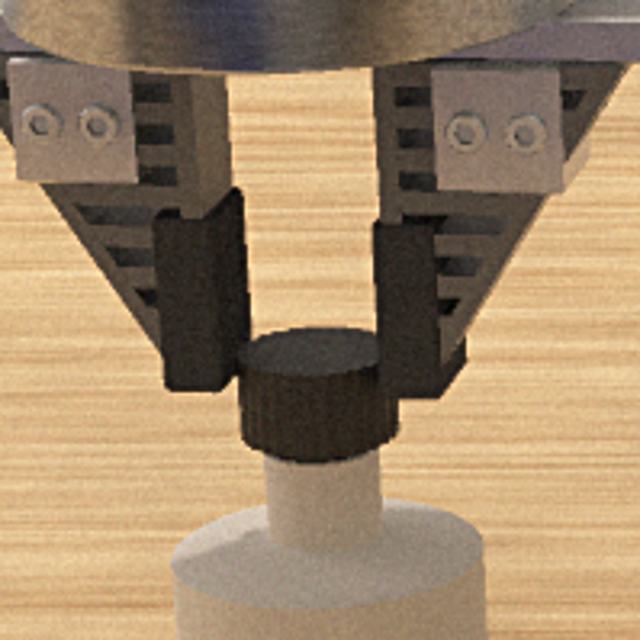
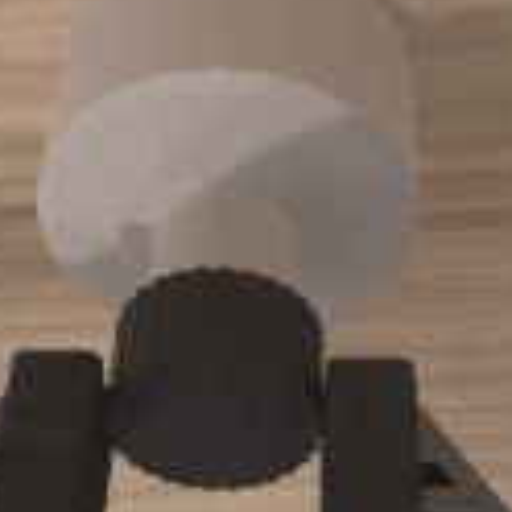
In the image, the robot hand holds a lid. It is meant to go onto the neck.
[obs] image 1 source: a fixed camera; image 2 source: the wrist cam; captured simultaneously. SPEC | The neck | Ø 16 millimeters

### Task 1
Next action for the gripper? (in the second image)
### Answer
It's lined up and straight, so push it straight on.
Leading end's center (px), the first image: (320, 432)
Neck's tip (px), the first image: (320, 444)
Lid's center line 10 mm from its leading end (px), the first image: (316, 363)
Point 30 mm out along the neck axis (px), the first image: (307, 234)
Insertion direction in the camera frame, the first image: [0.04, 0.92, 0.38]
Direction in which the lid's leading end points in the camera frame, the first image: [0.04, 0.93, 0.38]
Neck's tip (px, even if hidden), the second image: (220, 327)
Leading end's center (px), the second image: (220, 338)
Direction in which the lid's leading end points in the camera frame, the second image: [0.02, -0.76, 0.65]
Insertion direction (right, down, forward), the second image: [0.02, -0.76, 0.65]
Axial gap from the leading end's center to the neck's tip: 0.0016 m
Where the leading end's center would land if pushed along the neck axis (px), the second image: (220, 326)
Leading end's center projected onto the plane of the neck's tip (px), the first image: (321, 444)
